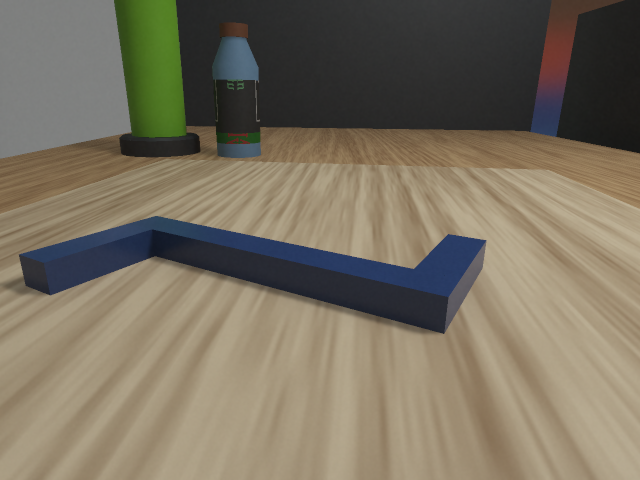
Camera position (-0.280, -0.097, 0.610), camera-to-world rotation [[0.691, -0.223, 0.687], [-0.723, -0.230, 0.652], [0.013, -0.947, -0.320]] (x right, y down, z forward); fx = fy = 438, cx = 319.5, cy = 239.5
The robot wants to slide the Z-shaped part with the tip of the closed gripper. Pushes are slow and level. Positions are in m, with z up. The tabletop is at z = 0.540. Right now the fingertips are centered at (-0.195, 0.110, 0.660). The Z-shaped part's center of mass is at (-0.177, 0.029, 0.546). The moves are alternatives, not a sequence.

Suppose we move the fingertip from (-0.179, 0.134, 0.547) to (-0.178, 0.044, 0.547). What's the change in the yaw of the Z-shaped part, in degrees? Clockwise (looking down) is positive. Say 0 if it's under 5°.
-11

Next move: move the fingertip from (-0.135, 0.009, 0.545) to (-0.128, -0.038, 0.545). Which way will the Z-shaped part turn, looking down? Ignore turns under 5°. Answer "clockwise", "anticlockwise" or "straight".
clockwise

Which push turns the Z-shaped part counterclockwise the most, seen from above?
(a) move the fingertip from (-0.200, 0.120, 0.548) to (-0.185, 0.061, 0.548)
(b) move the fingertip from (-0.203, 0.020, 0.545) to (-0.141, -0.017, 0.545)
(b)
